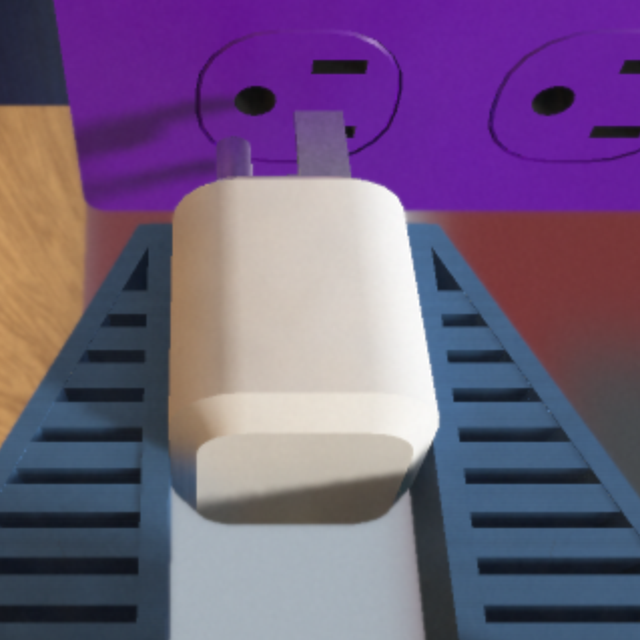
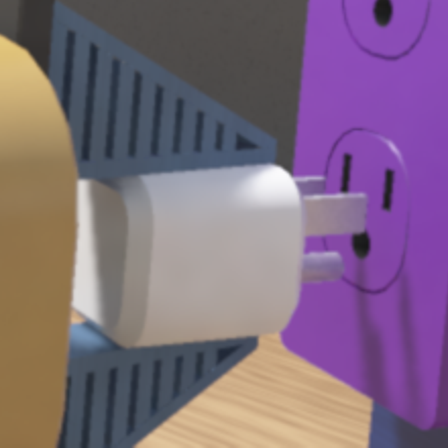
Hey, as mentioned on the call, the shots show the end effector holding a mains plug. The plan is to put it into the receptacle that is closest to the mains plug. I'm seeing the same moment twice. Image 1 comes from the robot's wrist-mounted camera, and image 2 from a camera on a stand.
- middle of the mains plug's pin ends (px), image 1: (275, 145)
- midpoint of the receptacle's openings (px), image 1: (297, 101)
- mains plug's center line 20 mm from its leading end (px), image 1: (283, 264)
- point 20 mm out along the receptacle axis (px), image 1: (307, 213)
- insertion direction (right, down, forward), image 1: [0.00, -0.79, 0.62]
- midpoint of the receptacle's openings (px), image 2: (364, 210)
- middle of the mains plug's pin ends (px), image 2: (341, 233)
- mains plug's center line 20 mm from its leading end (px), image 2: (243, 238)
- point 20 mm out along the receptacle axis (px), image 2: (268, 215)
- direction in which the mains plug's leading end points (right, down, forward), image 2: [0.86, 0.04, 0.50]
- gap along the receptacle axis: 6.2 mm
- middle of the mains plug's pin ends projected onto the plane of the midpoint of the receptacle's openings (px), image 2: (370, 231)
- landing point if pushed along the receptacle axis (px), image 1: (273, 112)
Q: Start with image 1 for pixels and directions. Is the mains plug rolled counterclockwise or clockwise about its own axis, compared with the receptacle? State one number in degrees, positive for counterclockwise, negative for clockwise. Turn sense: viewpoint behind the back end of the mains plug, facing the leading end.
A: 0
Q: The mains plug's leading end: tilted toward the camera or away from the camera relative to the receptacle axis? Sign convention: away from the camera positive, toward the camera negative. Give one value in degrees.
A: 0
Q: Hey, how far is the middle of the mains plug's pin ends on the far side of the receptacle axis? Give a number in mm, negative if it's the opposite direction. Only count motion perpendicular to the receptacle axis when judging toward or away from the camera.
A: 1.9
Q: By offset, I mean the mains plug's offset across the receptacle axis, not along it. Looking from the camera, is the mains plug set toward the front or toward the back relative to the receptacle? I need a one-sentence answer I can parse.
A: It is set toward the back.
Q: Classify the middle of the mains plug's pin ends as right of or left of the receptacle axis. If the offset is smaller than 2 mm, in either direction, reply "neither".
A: left
